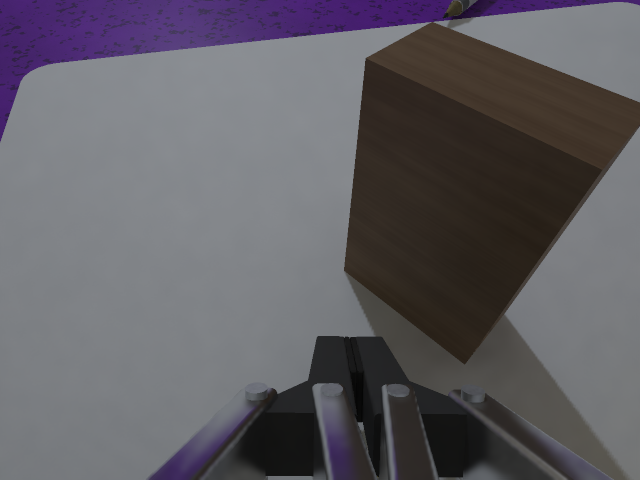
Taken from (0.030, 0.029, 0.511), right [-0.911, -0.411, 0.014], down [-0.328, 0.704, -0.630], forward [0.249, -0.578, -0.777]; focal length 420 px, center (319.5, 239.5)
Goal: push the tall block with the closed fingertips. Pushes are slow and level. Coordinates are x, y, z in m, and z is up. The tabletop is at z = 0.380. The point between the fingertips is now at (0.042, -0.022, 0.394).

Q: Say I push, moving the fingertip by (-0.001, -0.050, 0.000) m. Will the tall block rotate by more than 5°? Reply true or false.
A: true

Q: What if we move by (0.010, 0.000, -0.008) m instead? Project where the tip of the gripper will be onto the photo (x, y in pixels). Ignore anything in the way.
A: (317, 355)
